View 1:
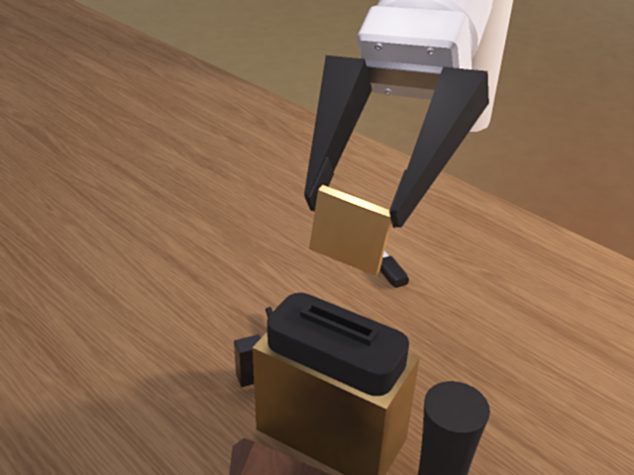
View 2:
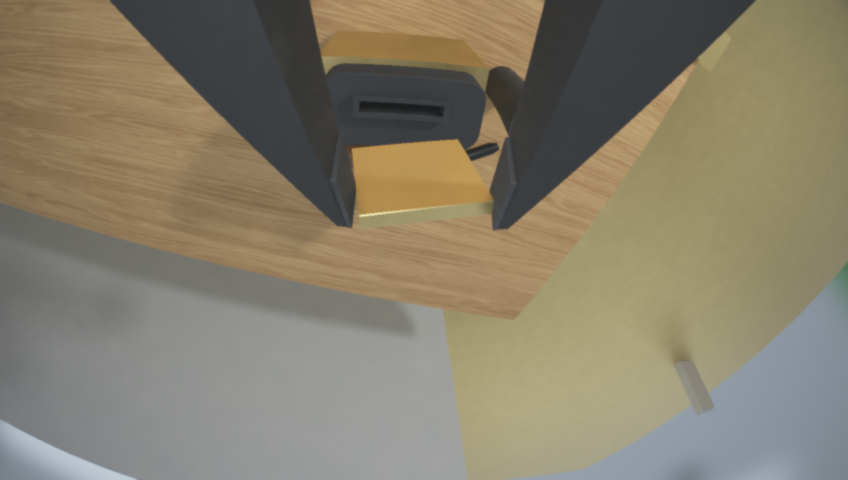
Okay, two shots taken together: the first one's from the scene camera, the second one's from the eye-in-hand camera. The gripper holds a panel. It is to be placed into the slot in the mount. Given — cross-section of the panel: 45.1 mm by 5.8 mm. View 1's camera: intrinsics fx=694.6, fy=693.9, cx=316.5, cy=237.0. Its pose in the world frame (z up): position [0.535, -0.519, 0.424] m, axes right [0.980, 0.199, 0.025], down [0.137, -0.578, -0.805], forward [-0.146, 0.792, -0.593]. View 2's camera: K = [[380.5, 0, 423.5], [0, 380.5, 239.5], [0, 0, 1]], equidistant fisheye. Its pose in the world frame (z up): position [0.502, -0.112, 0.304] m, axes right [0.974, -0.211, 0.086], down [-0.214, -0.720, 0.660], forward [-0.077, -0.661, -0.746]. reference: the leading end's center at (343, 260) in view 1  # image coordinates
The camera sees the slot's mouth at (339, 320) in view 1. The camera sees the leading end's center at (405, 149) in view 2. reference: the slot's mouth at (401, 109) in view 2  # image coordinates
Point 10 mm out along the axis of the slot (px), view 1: (340, 308)
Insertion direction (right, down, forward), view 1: [-0.02, 0.80, 0.59]
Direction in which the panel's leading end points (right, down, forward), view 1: [-0.13, 0.76, 0.64]
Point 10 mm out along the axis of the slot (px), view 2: (402, 116)
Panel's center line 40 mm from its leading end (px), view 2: (425, 204)
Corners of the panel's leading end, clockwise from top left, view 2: (351, 148), (457, 139), (456, 150), (353, 160)
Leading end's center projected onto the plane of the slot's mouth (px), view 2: (401, 107)
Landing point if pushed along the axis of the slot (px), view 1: (340, 319)

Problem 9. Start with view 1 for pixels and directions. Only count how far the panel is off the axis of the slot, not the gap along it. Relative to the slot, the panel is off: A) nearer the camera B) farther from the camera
B

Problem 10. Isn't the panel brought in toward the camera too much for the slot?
No

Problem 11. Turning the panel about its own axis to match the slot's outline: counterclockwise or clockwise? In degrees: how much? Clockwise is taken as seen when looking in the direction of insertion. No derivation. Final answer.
Clockwise, 6°

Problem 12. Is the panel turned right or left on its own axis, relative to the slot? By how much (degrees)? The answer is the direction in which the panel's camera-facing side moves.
Right, 6°

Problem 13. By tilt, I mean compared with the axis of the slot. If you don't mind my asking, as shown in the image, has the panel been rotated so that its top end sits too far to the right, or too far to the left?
Its top end sits 6° too far to the right.

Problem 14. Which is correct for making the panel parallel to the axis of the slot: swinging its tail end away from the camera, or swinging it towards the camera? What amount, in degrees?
Away, 3°
